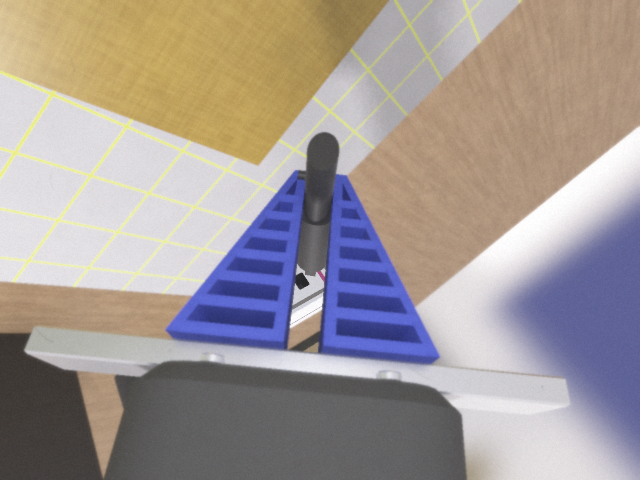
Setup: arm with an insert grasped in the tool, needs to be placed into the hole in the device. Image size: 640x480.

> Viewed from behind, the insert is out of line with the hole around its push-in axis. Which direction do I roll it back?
Counterclockwise
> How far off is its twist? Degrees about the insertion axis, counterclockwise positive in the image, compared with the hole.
-40
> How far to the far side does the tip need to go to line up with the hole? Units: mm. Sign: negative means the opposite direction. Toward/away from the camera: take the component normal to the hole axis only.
-2.0
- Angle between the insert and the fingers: 90 deg
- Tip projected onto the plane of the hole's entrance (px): (310, 276)
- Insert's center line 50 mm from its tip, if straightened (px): (316, 198)
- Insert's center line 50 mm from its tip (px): (318, 197)
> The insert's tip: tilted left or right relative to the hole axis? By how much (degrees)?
Left, 1 deg
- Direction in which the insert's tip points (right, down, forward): [-0.06, 0.48, 0.88]
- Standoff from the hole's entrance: 7.3 mm
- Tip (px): (311, 269)
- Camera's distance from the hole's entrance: 16.9 cm
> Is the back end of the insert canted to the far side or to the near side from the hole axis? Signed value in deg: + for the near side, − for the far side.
-1
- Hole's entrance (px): (300, 280)
